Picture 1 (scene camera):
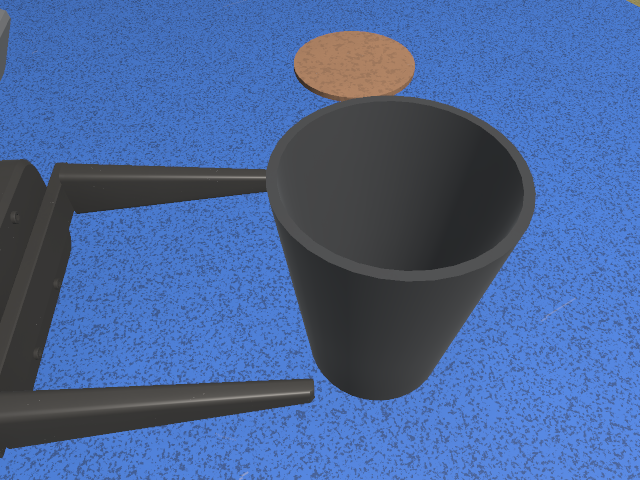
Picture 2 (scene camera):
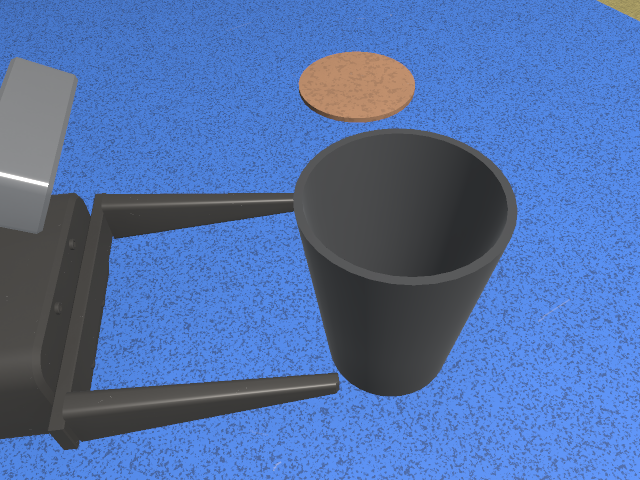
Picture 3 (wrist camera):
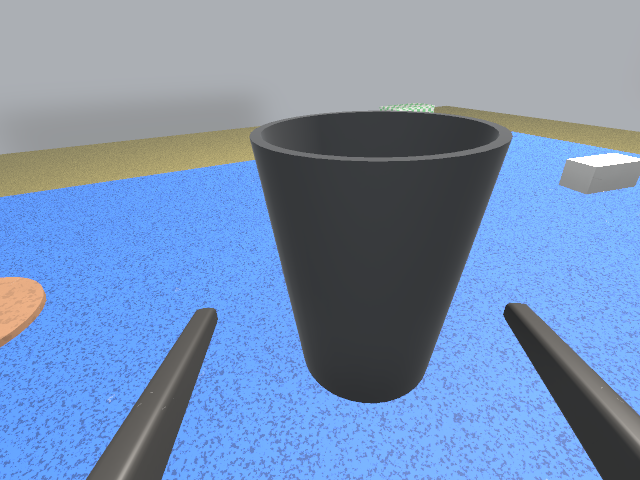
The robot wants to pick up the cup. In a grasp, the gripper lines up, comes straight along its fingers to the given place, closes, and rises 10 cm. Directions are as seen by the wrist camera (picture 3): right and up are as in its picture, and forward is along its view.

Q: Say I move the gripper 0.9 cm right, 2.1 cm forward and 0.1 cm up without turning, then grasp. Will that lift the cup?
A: Yes
